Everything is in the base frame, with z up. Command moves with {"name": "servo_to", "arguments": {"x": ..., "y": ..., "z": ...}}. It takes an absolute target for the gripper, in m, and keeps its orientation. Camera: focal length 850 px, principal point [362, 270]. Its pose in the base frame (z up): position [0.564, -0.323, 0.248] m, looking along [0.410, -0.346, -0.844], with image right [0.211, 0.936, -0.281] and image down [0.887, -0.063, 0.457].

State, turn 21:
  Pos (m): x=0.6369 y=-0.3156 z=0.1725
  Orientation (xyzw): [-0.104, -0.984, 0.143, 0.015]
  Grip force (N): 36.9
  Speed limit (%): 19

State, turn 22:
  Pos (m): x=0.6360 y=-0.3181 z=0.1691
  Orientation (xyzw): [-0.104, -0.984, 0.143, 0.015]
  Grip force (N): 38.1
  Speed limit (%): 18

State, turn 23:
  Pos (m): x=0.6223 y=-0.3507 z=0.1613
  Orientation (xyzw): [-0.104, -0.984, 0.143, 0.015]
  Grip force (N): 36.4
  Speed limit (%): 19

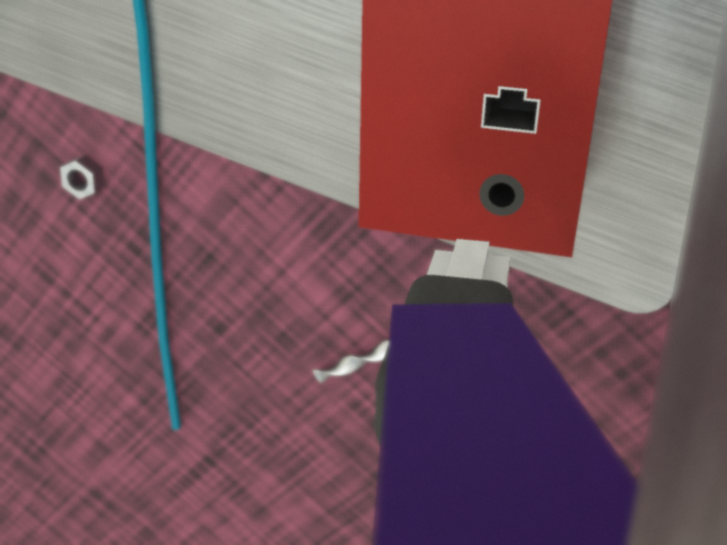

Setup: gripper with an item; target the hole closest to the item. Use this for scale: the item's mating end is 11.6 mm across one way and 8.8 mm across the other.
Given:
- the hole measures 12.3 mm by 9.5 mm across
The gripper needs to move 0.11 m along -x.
{"name": "servo_to", "arguments": {"x": 0.5123, "y": -0.3507, "z": 0.1613}}
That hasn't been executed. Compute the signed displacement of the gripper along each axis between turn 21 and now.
x=-0.0146 y=-0.0351 z=-0.0112
